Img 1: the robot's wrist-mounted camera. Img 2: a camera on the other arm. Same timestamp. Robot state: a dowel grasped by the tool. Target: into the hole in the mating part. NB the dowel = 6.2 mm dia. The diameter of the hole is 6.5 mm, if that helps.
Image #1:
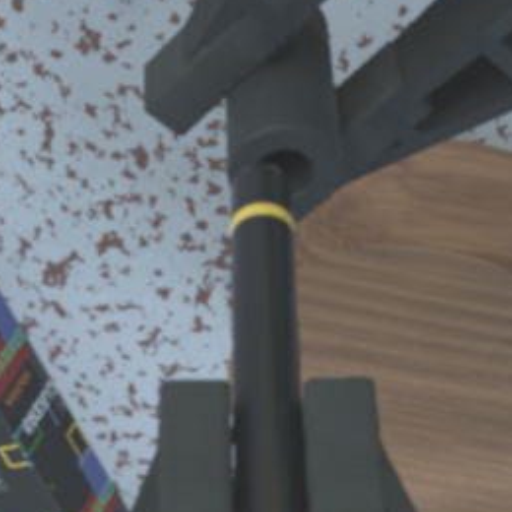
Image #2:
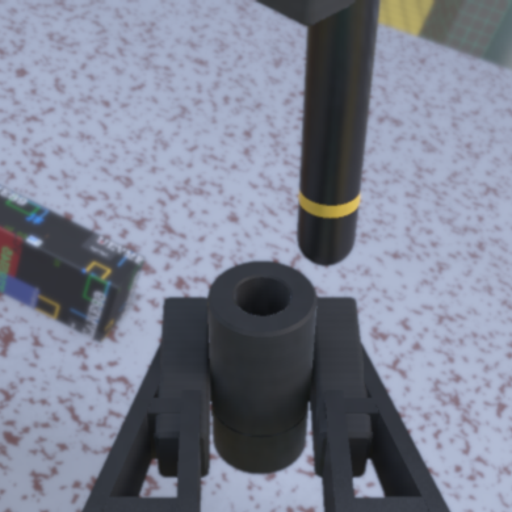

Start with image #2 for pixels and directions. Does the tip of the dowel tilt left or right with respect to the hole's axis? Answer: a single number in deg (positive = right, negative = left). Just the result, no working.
0.1
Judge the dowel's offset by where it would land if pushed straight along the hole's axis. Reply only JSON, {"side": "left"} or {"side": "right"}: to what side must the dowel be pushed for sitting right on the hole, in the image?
{"side": "left"}
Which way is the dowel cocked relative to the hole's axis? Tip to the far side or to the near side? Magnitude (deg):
near side, 0.7°
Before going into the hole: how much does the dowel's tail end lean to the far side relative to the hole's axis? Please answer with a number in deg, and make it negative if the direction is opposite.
0.7
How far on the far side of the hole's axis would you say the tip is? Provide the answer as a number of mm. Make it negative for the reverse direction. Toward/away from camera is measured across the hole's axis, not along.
-2
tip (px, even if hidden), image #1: (260, 174)
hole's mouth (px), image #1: (284, 174)
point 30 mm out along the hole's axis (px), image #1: (296, 376)
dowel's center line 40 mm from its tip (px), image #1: (270, 483)
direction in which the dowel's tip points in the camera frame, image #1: [-0.02, -0.76, 0.64]
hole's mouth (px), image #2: (262, 294)
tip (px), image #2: (324, 258)
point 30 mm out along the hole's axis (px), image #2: (267, 60)
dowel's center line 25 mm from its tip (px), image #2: (340, 45)
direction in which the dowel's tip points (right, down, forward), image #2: [0.01, 0.70, 0.71]
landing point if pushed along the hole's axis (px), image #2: (320, 310)
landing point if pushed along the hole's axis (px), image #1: (258, 126)
